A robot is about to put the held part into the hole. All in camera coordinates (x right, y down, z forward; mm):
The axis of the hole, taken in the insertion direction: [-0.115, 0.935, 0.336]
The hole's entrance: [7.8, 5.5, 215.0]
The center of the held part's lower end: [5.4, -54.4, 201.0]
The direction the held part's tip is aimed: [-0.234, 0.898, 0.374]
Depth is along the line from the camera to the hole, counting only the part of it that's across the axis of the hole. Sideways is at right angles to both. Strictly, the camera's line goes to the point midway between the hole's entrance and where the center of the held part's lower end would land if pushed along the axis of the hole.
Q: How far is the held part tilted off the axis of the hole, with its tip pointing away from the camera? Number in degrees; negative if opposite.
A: 2
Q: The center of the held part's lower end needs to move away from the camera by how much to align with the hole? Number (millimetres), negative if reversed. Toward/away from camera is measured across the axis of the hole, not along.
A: -6.5
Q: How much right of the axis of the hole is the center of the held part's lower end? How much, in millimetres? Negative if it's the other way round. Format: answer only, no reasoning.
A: -9.8
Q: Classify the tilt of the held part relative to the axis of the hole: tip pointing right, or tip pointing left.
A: Left
